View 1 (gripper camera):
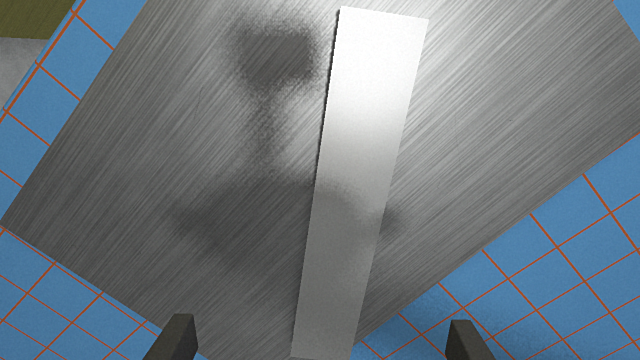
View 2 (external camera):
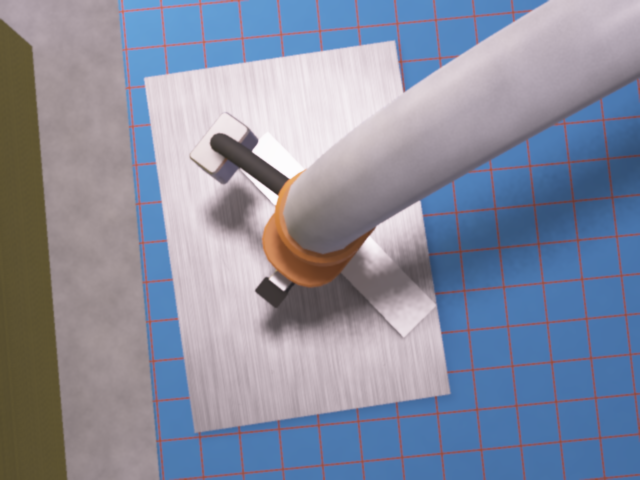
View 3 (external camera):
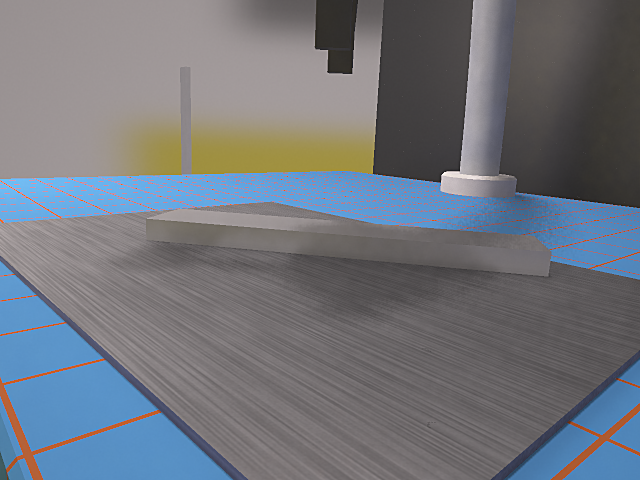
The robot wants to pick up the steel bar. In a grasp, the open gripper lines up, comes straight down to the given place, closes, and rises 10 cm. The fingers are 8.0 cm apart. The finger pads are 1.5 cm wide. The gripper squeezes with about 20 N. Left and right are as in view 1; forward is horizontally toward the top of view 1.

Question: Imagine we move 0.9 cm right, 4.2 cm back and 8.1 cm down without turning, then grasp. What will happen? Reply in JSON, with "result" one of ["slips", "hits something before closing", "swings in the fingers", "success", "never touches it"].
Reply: {"result": "never touches it"}
